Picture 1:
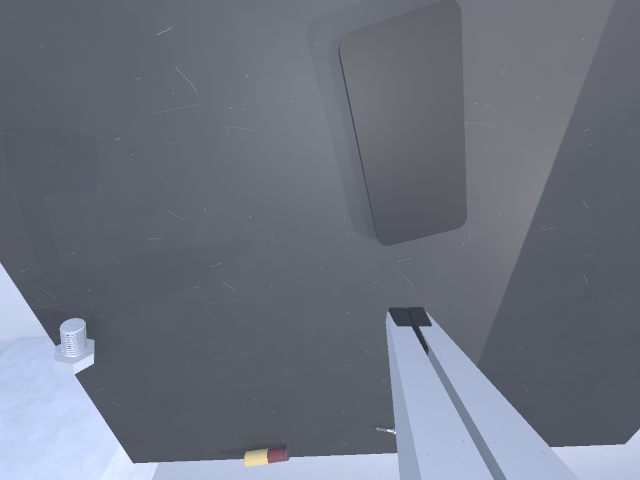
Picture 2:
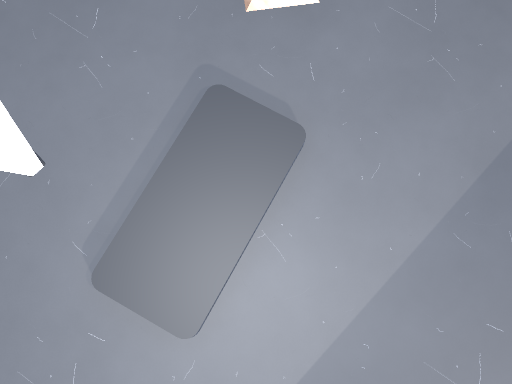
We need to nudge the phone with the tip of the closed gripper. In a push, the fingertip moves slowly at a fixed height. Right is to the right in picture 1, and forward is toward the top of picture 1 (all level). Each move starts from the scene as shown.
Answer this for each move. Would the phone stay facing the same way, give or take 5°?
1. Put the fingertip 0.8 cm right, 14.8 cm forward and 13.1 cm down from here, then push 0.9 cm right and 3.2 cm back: Yes.
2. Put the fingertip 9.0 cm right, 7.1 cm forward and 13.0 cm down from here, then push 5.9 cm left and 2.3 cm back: Yes.
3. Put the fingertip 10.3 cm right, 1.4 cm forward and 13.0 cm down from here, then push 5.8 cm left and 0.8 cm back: No.
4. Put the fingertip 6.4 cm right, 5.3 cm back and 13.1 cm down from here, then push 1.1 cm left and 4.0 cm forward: Yes.
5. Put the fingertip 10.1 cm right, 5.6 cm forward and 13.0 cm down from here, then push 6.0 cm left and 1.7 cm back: No.
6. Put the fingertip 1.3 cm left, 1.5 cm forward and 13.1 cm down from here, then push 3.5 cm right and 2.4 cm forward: Yes.
